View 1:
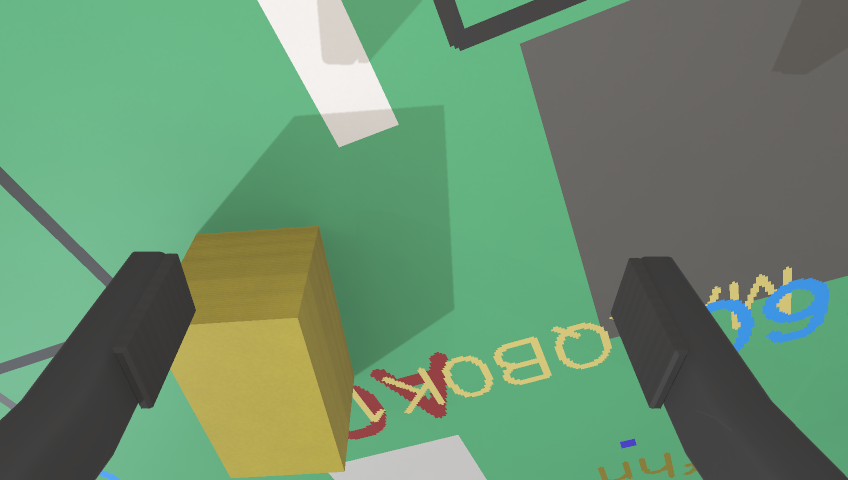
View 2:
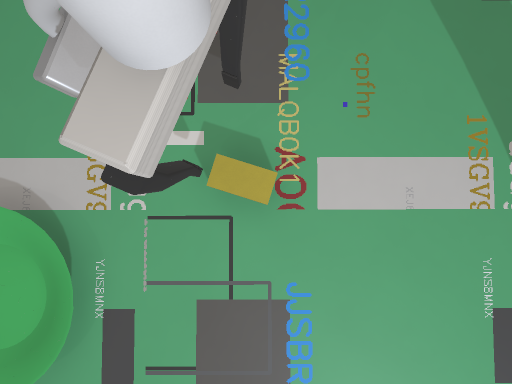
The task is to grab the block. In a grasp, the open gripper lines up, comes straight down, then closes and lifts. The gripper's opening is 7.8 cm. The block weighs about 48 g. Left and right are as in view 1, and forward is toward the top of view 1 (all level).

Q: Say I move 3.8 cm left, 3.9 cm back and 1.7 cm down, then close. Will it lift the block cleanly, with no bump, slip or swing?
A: Yes.

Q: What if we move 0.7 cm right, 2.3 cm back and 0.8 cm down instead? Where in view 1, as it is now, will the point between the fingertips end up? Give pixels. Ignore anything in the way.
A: [439, 335]

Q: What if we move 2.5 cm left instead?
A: [269, 285]

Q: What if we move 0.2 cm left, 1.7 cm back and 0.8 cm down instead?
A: [400, 317]

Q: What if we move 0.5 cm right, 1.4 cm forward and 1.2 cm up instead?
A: [436, 264]

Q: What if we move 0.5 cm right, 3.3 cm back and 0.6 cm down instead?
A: [431, 373]

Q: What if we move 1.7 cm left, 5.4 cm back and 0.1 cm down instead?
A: [341, 445]
